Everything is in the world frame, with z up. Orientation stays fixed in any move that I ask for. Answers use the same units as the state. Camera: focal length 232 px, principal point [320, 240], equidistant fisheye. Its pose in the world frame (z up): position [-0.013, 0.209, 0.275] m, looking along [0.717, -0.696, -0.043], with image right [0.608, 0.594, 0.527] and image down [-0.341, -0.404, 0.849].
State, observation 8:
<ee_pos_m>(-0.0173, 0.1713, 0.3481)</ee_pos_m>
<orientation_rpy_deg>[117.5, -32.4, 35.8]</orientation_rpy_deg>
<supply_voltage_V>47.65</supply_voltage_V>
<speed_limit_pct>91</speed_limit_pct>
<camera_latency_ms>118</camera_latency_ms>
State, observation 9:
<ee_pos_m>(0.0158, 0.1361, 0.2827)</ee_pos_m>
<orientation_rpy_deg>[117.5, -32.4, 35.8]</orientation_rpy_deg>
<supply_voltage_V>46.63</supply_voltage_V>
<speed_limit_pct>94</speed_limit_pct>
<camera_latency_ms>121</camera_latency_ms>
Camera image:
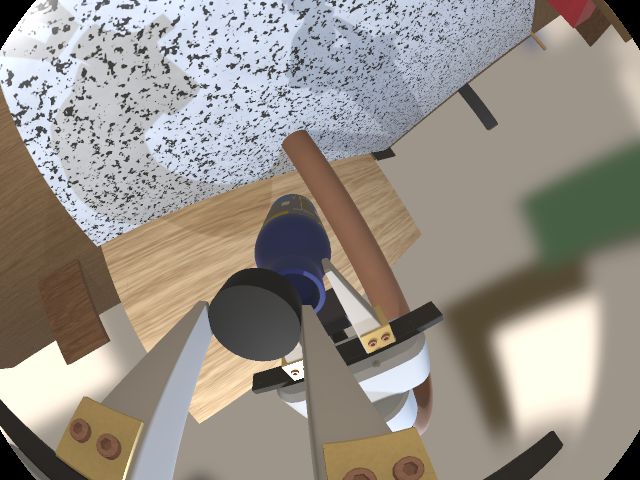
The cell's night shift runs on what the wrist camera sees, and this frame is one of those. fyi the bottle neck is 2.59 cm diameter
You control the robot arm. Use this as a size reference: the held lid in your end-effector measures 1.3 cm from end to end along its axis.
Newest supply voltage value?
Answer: 46.63 V
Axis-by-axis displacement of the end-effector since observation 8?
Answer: (0.0331, -0.0352, -0.0654)
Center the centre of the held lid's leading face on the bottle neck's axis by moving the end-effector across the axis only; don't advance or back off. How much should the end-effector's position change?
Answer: (0.0081, 0.0053, 0.0071)
